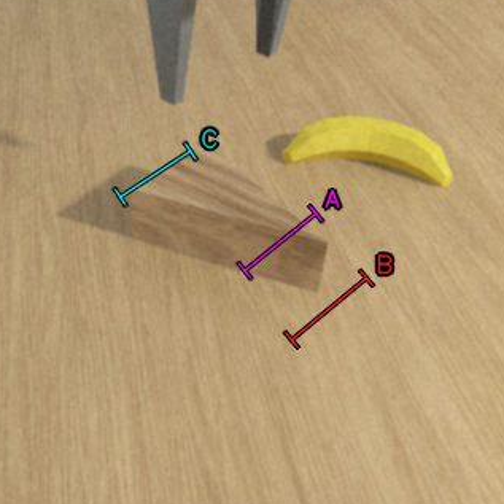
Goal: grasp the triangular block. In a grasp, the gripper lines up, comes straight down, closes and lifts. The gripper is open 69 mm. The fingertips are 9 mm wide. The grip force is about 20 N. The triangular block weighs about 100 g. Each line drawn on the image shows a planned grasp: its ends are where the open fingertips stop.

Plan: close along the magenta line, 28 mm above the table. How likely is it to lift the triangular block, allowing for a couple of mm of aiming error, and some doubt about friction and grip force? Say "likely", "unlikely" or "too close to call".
likely
